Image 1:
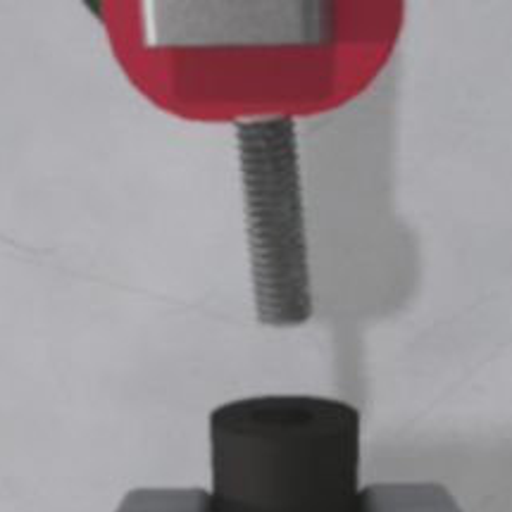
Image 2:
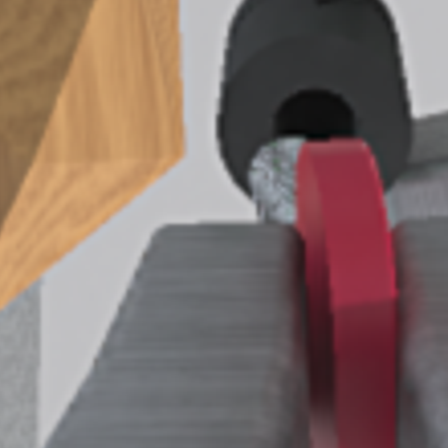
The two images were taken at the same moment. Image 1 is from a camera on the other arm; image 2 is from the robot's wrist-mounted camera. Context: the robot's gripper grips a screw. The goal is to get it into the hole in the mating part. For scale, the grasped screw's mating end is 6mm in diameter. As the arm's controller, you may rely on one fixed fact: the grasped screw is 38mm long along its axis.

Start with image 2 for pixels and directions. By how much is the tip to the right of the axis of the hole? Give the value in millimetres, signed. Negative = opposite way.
-2.0
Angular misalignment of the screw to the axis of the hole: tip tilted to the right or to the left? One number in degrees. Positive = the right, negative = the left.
-7
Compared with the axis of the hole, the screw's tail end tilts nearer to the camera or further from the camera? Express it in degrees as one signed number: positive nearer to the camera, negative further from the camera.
-4
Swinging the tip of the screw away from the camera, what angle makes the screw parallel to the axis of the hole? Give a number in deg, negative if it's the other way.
4
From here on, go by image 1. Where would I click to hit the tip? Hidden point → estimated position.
(284, 319)
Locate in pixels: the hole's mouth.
(284, 415)
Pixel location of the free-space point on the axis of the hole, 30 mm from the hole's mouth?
(280, 96)
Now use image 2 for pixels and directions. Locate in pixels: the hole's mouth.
(314, 130)
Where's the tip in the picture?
(289, 174)
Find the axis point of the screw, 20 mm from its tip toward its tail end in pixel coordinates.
(326, 296)
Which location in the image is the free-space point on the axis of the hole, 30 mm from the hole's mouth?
(318, 279)
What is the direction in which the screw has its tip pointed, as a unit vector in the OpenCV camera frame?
[-0.13, -0.48, 0.87]
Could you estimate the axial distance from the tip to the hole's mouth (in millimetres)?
9.4
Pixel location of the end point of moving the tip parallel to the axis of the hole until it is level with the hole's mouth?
(289, 134)
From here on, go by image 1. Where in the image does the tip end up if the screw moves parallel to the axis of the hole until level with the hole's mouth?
(285, 409)
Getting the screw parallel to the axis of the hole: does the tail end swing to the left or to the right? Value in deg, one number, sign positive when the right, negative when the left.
5
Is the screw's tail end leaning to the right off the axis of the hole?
No
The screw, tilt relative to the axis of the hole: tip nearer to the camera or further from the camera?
Further
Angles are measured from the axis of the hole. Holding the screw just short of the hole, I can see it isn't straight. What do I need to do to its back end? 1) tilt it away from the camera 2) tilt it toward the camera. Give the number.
1
